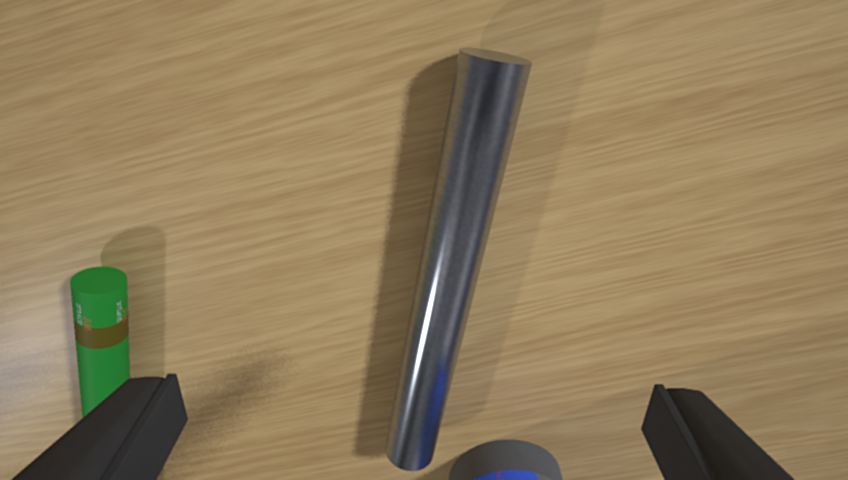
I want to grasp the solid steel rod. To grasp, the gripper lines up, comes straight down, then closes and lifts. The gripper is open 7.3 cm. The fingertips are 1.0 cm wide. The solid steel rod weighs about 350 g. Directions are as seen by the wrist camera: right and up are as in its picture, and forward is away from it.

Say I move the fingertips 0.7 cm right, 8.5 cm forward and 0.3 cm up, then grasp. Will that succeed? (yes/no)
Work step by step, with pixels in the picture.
Open fingertips: [328, 306] and [556, 311]
Their height above the table: 1.6 cm
Way in: clear.
The fingers overlap it by 0.4 cm from their tips.
They meet a corner or a slope.
That's too steep for friction to hold.
Answer: no
